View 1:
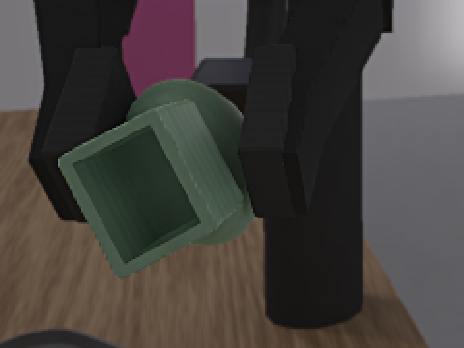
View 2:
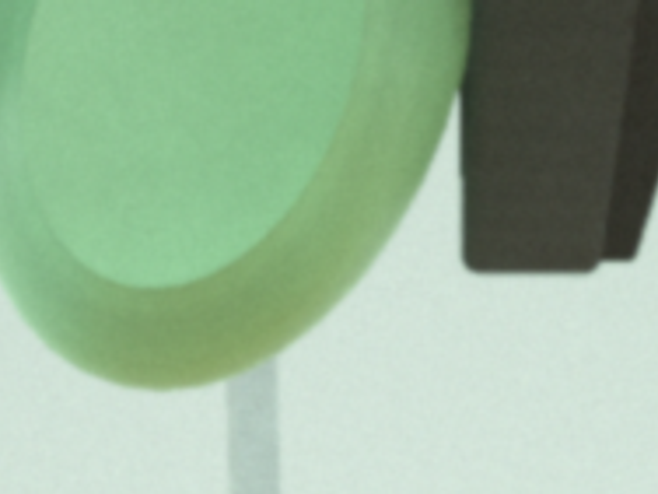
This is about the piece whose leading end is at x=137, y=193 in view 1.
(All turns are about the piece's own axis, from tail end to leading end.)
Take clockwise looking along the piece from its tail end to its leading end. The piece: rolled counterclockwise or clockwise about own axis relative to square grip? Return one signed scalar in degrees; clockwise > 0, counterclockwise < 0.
27

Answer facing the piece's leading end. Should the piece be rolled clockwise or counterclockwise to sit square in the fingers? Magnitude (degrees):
27° clockwise

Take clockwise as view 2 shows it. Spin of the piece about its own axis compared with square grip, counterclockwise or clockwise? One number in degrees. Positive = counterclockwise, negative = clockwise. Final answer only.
-27

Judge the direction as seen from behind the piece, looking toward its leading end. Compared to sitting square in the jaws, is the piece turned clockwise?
yes
